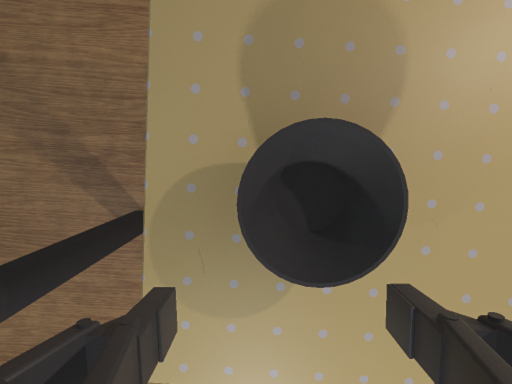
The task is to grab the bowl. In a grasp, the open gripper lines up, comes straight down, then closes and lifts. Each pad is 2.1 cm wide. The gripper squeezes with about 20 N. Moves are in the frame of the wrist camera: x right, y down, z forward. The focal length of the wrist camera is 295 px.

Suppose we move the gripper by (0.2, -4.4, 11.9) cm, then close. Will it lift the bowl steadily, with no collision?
No.

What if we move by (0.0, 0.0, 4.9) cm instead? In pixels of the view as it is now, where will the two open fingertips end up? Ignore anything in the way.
(197, 278) and (351, 275)

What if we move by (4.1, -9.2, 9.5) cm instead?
(261, 143) and (384, 141)

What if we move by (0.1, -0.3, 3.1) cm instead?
(192, 281) and (362, 278)

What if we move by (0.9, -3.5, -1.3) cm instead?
(190, 236) and (420, 232)
